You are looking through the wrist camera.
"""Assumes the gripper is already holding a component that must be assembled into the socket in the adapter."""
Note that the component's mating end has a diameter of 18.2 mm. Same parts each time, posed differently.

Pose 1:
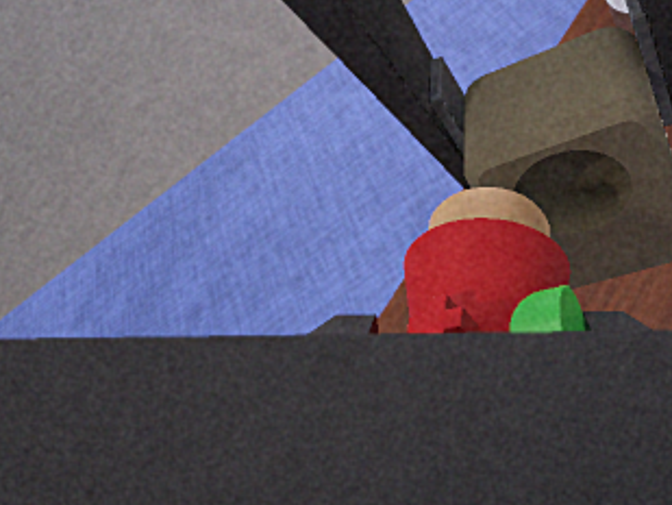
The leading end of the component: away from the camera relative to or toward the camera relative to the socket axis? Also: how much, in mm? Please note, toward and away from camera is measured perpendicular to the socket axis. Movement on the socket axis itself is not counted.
Toward, 2 mm
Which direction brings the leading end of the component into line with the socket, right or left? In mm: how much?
Right, 13 mm
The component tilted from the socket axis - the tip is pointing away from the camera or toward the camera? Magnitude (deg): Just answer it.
Toward, 0.6 deg
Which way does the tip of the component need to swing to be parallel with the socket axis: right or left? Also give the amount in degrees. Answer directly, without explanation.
Left, 3.9 deg
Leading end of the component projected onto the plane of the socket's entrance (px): (488, 193)
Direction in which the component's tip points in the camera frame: [0.06, -0.79, 0.61]

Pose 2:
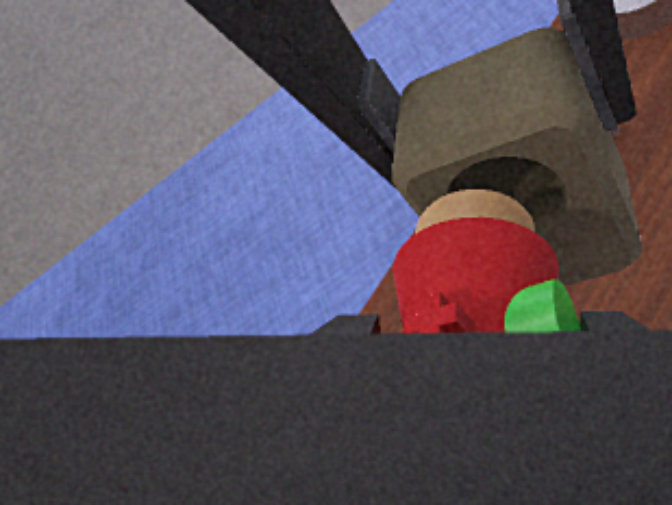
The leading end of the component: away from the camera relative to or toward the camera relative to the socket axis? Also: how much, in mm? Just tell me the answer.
Away, 3 mm
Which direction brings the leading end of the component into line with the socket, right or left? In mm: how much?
Right, 5 mm
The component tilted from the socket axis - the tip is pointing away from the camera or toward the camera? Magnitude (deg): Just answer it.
Away, 1.6 deg
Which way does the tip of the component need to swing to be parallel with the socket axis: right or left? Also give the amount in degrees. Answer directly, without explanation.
0.0 deg
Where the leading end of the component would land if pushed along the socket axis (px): (475, 215)
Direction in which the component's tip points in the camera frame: [-0.01, -0.76, 0.65]

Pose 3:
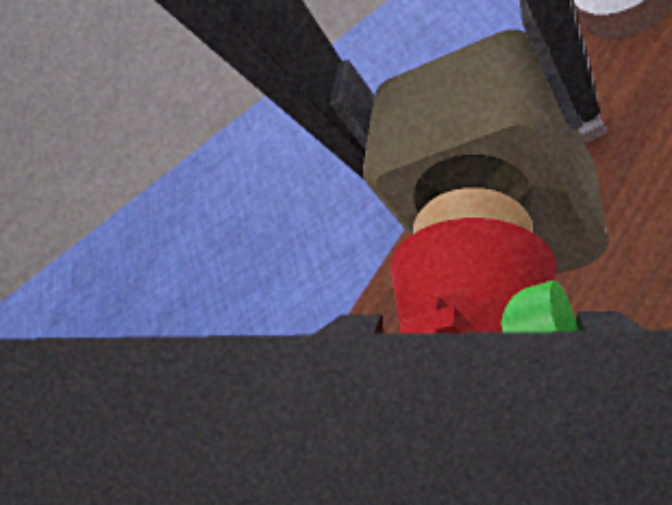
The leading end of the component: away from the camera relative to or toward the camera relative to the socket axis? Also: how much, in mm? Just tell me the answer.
0 mm
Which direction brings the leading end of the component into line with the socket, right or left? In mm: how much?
0 mm
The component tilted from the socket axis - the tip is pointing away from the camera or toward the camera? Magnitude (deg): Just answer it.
0.0 deg
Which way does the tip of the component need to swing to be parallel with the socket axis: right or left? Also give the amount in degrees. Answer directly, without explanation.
0.0 deg
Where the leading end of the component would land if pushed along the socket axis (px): (473, 199)
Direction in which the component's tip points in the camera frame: [-0.01, -0.78, 0.63]

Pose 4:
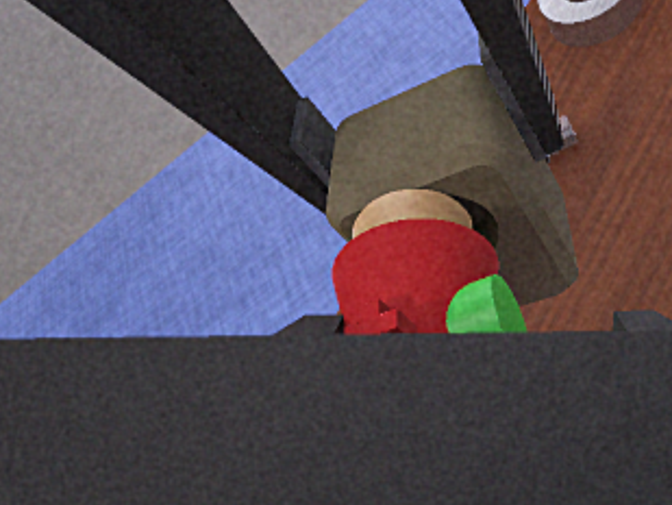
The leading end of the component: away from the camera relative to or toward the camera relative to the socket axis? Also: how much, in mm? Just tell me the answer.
Toward, 3 mm
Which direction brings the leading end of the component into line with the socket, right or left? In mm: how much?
Right, 4 mm
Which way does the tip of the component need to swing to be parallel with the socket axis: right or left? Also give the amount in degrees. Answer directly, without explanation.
Right, 3.6 deg
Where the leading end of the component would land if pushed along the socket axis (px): (413, 226)
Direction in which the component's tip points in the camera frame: [-0.12, -0.77, 0.62]

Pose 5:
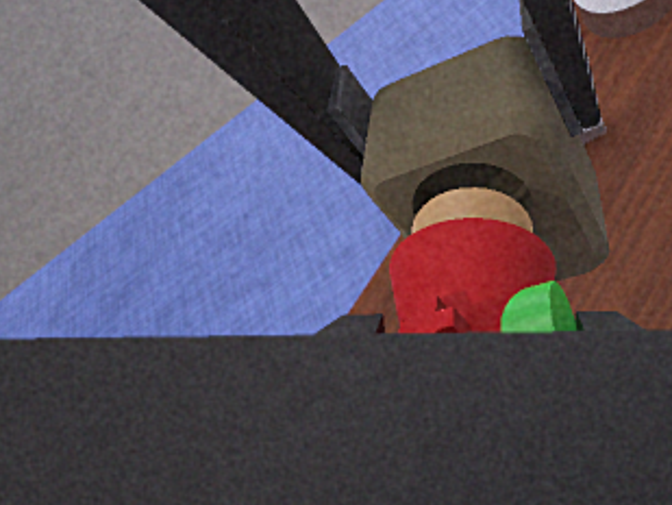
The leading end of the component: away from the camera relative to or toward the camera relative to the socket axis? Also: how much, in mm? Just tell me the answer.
0 mm
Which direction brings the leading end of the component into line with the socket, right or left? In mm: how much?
0 mm
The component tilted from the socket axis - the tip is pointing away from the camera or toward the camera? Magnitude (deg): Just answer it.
0.0 deg
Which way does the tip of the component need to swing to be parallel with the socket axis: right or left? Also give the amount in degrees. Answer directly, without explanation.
Right, 0.1 deg
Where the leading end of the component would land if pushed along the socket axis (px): (472, 206)
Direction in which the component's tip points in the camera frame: [-0.01, -0.78, 0.62]
